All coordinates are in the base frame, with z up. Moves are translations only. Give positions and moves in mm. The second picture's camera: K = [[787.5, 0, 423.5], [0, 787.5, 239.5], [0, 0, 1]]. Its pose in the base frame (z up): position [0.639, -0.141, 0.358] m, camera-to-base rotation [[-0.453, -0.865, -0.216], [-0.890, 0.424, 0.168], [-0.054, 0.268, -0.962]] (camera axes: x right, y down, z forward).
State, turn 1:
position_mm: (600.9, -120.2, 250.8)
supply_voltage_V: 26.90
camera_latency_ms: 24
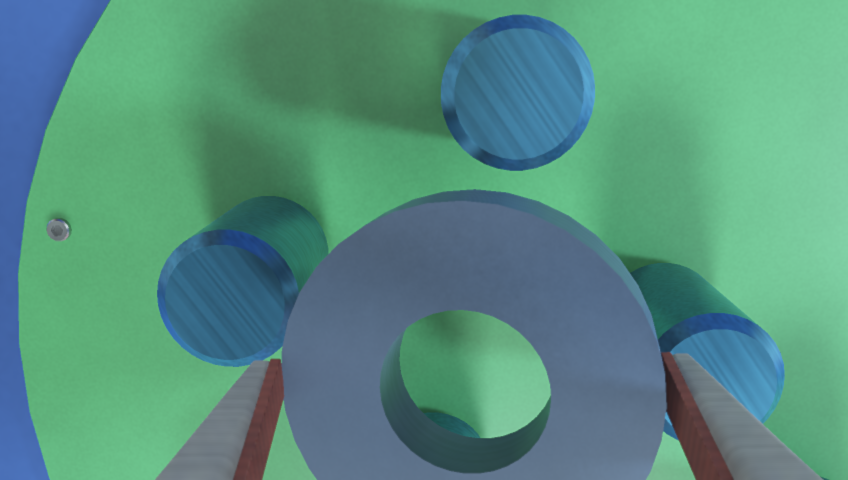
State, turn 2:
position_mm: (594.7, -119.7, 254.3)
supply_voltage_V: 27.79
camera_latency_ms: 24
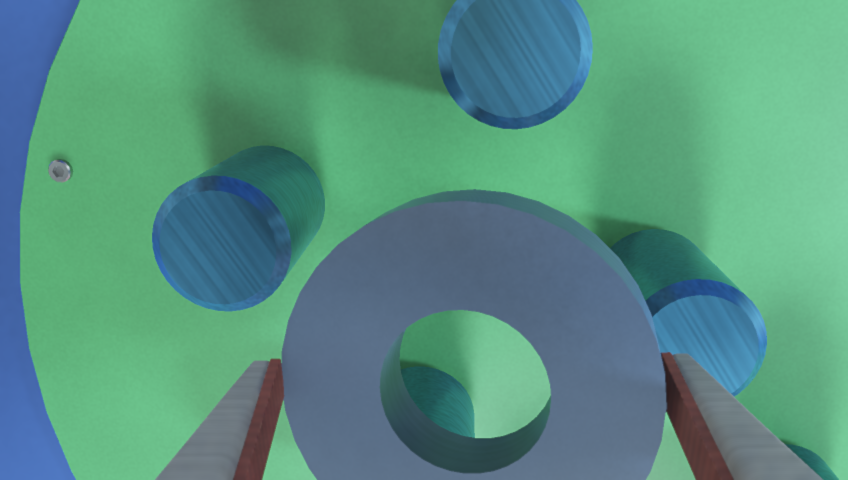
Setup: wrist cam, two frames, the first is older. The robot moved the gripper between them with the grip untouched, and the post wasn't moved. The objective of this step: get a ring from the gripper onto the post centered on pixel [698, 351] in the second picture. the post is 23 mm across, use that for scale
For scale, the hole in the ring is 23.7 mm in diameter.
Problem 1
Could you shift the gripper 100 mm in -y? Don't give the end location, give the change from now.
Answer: (0.0, -100.0, 0.0)
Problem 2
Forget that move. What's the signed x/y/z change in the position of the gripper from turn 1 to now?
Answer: (-6.2, 0.5, 3.5)
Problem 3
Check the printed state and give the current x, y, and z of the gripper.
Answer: (594.7, -119.7, 254.3)
